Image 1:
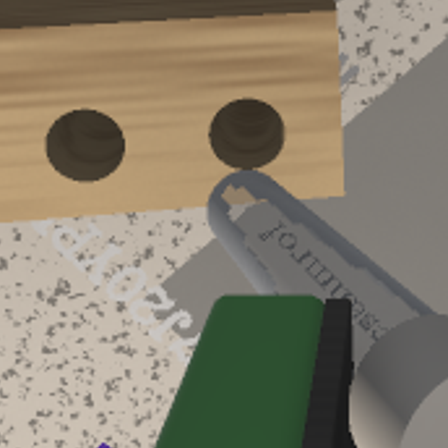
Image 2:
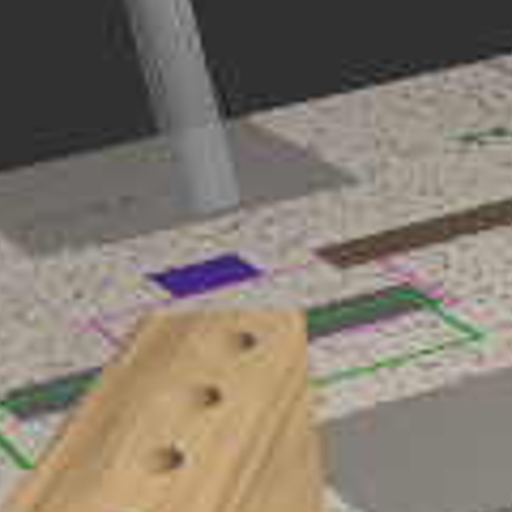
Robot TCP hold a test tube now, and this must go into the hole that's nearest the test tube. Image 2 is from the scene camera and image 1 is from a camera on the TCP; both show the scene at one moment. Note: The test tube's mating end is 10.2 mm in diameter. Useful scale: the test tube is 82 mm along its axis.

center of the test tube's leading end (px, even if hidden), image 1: [244, 207]
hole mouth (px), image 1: [247, 134]
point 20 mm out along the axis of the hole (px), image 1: [244, 187]
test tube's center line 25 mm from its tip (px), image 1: [286, 251]
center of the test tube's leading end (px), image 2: [211, 210]
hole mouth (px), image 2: [223, 343]
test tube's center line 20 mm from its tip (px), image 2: [181, 94]
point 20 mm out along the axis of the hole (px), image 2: [209, 234]
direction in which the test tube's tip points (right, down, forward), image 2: [0.23, 0.96, 0.18]
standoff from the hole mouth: 0.024 m
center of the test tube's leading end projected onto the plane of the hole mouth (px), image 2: [228, 343]
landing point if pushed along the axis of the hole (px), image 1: [247, 140]
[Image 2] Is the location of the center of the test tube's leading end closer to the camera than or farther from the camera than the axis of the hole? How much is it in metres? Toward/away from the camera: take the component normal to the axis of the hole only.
0.000 m
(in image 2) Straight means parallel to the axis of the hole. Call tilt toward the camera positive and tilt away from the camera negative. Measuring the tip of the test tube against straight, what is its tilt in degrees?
+16°
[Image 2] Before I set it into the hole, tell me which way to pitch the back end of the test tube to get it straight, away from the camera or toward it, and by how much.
Toward the camera by 16°
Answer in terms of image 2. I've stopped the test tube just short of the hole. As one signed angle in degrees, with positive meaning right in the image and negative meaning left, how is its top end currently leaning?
-7°
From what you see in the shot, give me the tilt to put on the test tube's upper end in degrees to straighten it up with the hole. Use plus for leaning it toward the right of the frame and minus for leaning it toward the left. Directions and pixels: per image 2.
7°
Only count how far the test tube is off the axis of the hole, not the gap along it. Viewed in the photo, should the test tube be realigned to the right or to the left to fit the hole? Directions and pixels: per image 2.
Left
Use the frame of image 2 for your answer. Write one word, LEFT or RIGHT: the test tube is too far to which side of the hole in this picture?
RIGHT
